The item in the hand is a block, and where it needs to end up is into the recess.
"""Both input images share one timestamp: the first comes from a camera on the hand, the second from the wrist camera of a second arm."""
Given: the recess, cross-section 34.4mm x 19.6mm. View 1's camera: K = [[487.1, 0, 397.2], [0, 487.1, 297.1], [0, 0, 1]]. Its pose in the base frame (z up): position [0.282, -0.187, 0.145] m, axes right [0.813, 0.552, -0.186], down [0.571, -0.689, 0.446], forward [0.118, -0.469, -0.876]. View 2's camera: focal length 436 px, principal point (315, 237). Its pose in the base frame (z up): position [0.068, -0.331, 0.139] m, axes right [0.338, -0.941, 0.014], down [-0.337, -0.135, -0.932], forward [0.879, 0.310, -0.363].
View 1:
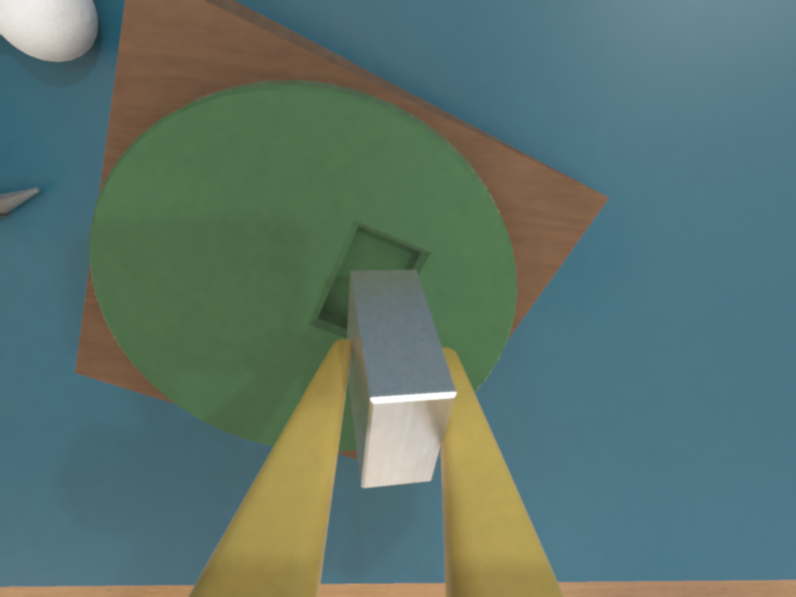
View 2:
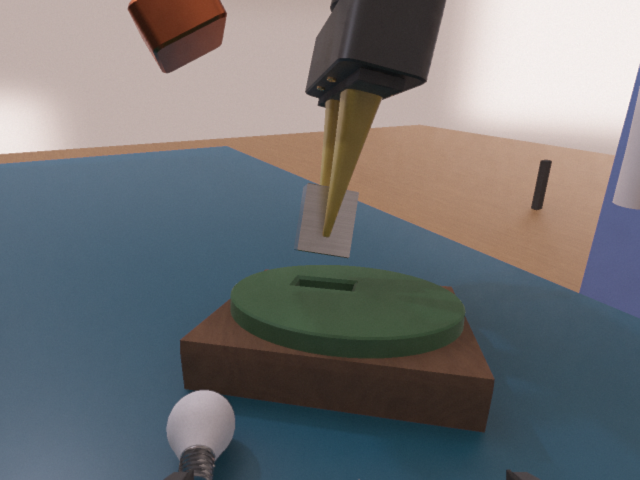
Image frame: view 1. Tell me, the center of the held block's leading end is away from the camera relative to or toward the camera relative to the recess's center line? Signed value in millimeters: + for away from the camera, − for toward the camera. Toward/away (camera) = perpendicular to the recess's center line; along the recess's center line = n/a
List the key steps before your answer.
View 1: leading end at (378, 315), recess at (366, 290)
View 2: leading end at (320, 254), recess at (324, 282)
Let g be the gap along the axis, d the offset away from view 1's camera, and s the offset to the right in view 1
s ≈ 4.0 mm
In view 1 it looks 6.4 mm out along the axis: 0.52 g + 0.86 d - 0.02 s = 6.4
In view 2 it looks 17.1 mm out along the axis: 0.96 g + 0.05 d + 0.27 s = 17.1
Solving: g = 16.8 mm, d = -2.6 mm
So: -2.6
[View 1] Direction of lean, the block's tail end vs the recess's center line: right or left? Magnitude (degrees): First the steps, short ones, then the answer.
Leading end at (378, 315)
30 mm back along its center line: (397, 407)
If it were straight, that would be at (372, 393)
The difference has a component of 26.3 px right
At about 4.6 px/mm, that's 26.3 / 4.6 = 5.7 mm
Its tail end leans asin(5.7 / 30) = 11° that way, so its leading end points left
So: 11 degrees right
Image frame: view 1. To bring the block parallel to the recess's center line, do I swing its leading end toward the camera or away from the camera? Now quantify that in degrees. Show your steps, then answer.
Leading end at (378, 315)
30 mm back along its center line: (397, 407)
If it were straight, that would be at (372, 393)
The difference has a component of 13.6 px away from the camera
At about 3.41 px/mm, that's 13.6 / 3.41 = 4.0 mm
Its tail end leans asin(4.0 / 30) = 8° that way, so its leading end points toward the camera
So: 8 degrees away
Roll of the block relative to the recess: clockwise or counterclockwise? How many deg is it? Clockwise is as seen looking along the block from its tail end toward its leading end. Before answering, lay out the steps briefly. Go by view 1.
Across its leading end, its midline runs from (349, 316) to (406, 314)
Matched to the recess, that would run from (351, 309) to (403, 321)
So it's rolled about 19° counterclockwise
So: 19 degrees counterclockwise
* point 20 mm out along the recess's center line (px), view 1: (362, 329)
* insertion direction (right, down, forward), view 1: [0.01, -0.53, 0.85]
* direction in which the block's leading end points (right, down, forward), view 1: [-0.17, -0.64, 0.75]
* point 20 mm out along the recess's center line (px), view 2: (326, 250)
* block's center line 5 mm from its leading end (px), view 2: (321, 245)
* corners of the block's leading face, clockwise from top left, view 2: (294, 250), (341, 257), (347, 258), (298, 250)
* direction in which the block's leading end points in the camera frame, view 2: [-0.15, 0.99, -0.03]
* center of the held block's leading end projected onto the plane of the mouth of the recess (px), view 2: (319, 281)
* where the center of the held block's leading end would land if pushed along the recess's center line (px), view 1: (380, 284)
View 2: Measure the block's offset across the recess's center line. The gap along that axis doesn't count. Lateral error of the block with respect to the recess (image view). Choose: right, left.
Left
